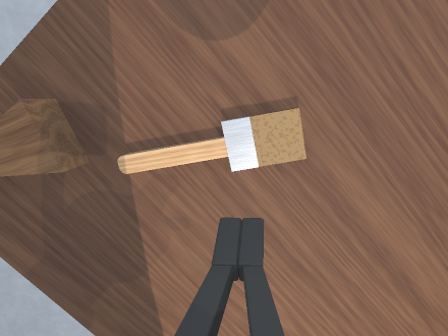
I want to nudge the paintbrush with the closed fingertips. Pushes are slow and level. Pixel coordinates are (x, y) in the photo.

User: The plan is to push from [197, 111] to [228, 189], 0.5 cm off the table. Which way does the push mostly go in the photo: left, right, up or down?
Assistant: down

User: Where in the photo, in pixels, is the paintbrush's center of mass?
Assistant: [228, 145]

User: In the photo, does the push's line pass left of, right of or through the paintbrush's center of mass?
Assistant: Left of it

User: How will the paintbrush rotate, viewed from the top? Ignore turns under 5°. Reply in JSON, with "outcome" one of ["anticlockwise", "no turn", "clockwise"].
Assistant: {"outcome": "anticlockwise"}
